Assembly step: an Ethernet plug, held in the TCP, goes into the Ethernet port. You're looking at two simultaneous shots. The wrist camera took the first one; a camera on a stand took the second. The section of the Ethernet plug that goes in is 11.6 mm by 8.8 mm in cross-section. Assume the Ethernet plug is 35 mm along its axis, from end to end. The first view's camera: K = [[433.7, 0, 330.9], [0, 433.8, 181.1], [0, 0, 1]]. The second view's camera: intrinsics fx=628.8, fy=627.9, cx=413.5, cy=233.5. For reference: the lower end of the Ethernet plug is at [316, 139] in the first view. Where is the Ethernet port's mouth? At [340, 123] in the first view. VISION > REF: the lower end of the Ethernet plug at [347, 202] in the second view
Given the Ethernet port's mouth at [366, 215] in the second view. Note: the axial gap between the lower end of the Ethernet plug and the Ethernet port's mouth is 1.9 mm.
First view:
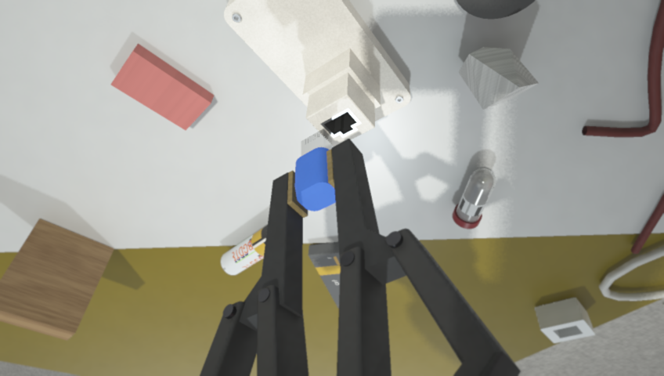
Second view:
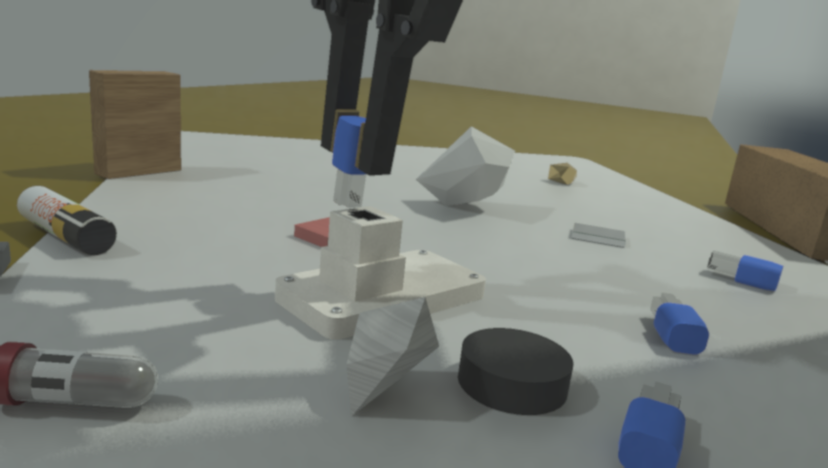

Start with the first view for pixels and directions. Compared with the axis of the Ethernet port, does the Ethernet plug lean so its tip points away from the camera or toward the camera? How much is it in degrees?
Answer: away, 4 degrees
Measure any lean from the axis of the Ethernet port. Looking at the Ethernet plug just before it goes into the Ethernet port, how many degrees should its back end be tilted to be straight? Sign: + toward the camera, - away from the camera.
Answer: -4°
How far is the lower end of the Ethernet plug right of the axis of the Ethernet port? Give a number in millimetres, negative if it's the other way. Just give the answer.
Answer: -9.8
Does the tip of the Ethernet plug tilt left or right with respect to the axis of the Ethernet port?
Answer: left
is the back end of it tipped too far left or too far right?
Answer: right
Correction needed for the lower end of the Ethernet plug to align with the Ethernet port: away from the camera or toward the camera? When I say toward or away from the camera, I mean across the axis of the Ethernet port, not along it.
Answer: toward
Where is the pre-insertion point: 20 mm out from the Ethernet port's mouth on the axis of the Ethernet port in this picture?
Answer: [338, 156]
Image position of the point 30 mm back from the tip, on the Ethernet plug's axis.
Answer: [317, 188]
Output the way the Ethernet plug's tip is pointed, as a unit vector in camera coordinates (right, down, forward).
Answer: [-0.04, -0.69, 0.72]
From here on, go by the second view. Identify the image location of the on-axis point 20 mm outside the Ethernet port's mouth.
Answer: [370, 166]
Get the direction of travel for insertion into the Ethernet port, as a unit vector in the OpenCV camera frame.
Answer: [-0.10, 0.95, 0.30]
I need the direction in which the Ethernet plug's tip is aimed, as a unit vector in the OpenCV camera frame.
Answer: [-0.17, 0.91, 0.38]
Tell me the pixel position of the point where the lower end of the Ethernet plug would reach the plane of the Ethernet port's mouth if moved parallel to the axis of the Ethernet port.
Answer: [347, 206]
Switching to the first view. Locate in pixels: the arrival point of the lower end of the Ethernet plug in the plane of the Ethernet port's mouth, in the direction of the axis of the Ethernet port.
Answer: [316, 136]
